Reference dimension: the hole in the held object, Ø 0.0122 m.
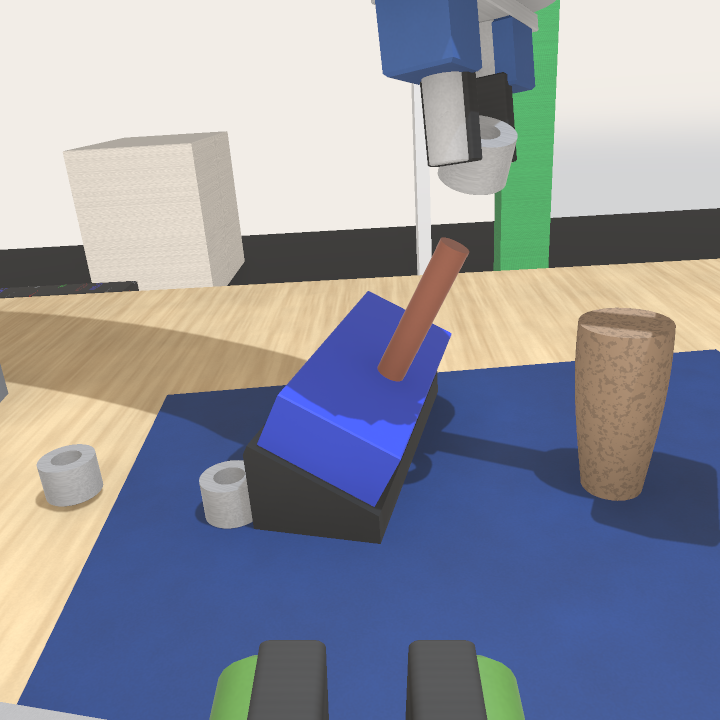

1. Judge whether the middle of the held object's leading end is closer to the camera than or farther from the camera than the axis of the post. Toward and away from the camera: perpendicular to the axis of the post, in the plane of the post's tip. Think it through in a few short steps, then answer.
Leading end at (471, 177), post at (455, 245)
Gap along the axis ≈ 27.2 mm
Pushed straight on, it lands at (436, 249)
Its miss has a component of 12.4 px closer to the camera
Scale that way ≈ 0.77 px/mm
Offset = 12.4 / 0.77 = 16.1 mm
So: Closer

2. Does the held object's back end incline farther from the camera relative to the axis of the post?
No

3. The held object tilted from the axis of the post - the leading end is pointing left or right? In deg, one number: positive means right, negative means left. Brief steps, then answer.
Leading end at (471, 177)
10 mm back along its center line: (477, 149)
If it were straight, that would be at (485, 149)
The difference has a component of 7.1 px left
At about 3.1 px/mm, that's 7.1 / 3.1 = 2.3 mm
Its back end leans asin(2.3 / 10) = 13° that way, so its leading end points right
So: 13
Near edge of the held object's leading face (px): (466, 194)
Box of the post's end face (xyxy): [440, 237, 469, 253]
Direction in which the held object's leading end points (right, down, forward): [-0.08, 0.72, 0.69]
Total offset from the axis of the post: 17.0 mm
